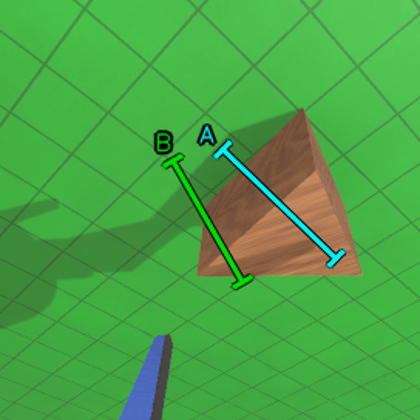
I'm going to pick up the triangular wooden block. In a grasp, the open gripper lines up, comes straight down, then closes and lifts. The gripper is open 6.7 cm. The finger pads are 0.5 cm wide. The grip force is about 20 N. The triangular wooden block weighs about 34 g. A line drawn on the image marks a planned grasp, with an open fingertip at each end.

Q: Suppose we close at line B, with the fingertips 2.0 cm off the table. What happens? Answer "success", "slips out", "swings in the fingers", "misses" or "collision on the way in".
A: success
